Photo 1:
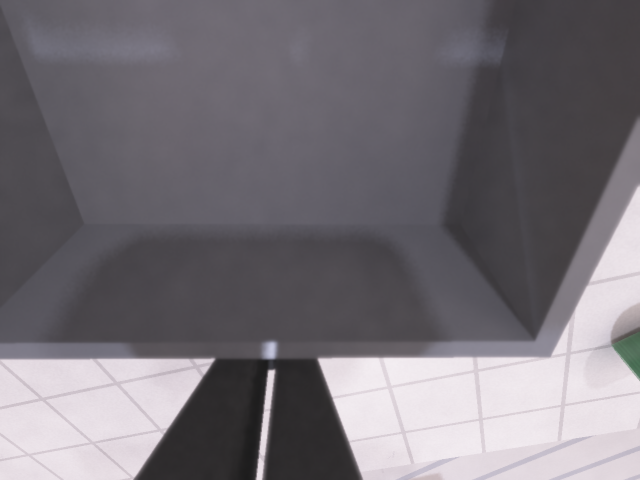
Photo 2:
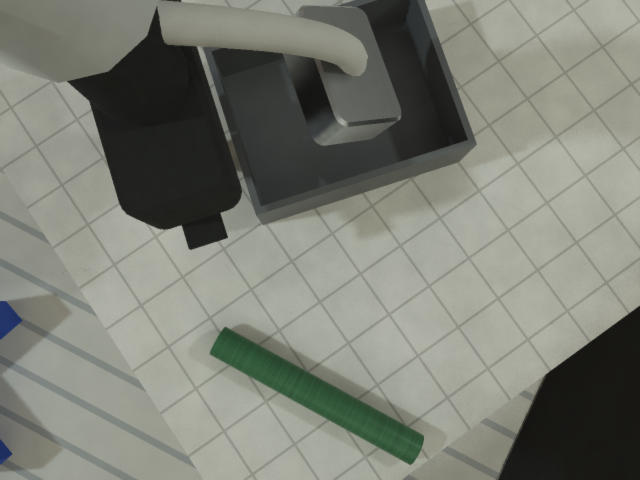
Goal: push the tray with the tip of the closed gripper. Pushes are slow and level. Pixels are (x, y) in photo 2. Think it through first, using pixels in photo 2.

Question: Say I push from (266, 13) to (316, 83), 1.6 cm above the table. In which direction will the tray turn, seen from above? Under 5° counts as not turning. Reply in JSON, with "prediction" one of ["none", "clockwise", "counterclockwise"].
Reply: Center of mass: (337, 110)
Looking along the push, its line passes 0.1 cm right of the center of mass.
That leaves almost no lever to turn it.
Answer: {"prediction": "none"}
